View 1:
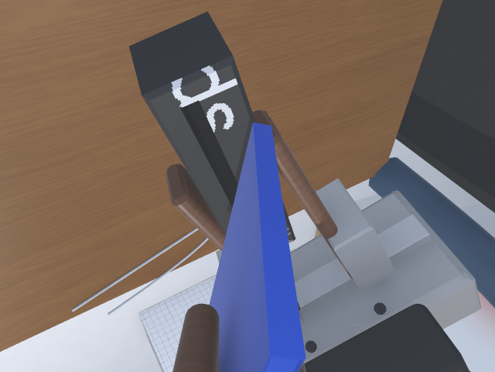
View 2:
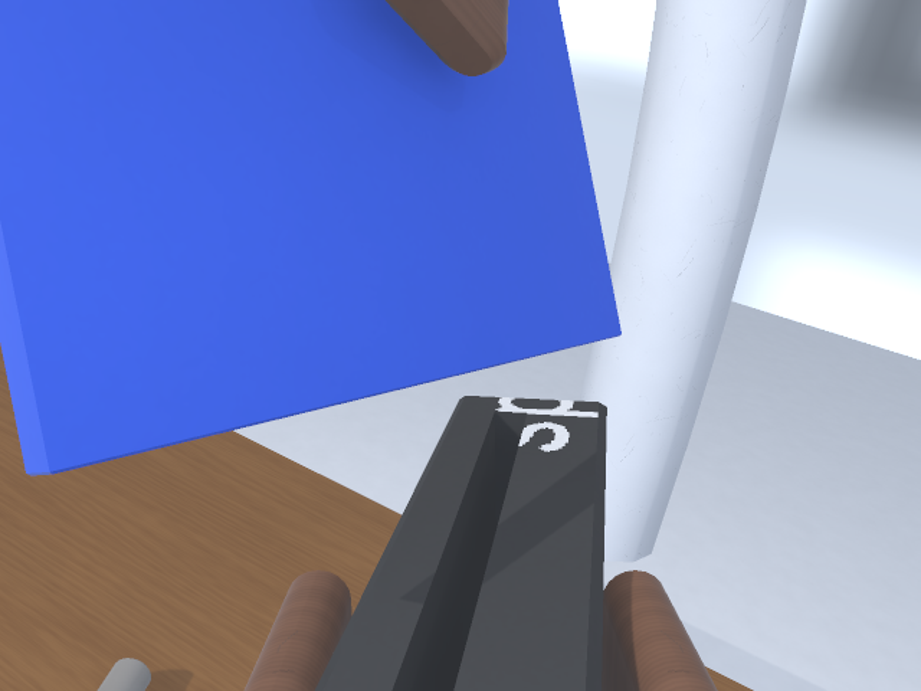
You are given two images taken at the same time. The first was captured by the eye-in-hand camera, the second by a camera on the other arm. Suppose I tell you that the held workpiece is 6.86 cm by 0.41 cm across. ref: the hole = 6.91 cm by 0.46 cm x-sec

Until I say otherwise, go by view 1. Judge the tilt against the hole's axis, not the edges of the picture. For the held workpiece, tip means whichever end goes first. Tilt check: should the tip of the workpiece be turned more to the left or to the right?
left
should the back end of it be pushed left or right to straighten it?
right
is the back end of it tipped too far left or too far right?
left
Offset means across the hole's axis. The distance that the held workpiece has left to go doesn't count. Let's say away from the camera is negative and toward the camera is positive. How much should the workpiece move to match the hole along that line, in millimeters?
-1.9 mm
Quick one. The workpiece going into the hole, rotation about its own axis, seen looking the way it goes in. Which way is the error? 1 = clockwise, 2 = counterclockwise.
1
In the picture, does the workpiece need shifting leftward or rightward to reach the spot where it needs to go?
It needs shifting rightward.
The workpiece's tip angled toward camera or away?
away
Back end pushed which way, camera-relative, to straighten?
Away from the camera.
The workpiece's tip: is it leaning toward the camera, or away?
away
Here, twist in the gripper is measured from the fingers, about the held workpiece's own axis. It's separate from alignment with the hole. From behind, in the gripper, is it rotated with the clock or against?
with
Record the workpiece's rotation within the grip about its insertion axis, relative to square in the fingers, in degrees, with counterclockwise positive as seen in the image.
-10°
